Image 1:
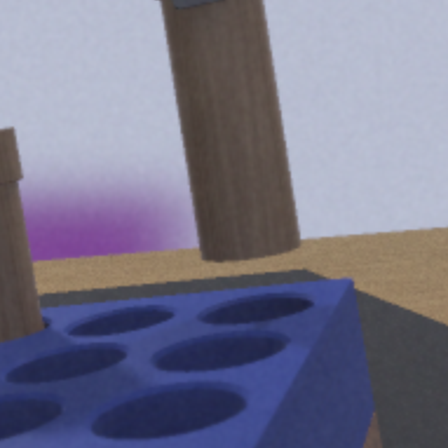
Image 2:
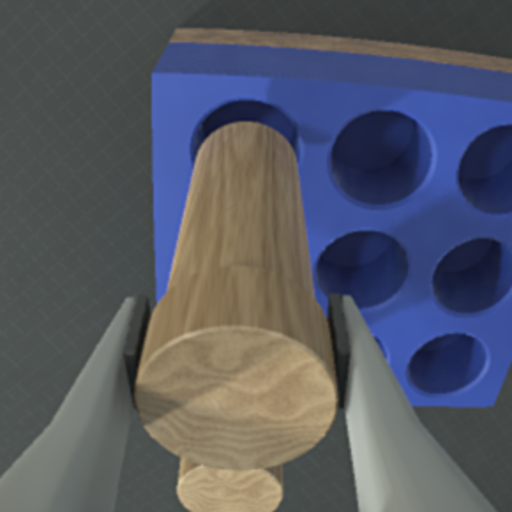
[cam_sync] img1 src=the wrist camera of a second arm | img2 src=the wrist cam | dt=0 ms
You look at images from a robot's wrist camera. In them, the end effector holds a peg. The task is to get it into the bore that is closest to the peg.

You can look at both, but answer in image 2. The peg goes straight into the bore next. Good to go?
Yes. It's lined up and straight, so push it straight in.
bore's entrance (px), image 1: (256, 307)
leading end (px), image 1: (251, 251)
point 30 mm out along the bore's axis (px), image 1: (240, 215)
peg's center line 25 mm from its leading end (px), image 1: (238, 173)
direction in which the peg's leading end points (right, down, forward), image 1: [0.16, 0.99, 0.03]
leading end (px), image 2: (246, 169)
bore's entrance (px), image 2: (247, 151)
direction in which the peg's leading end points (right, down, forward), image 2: [0.02, -0.56, 0.83]
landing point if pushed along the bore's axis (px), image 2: (247, 147)
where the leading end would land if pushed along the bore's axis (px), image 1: (260, 307)
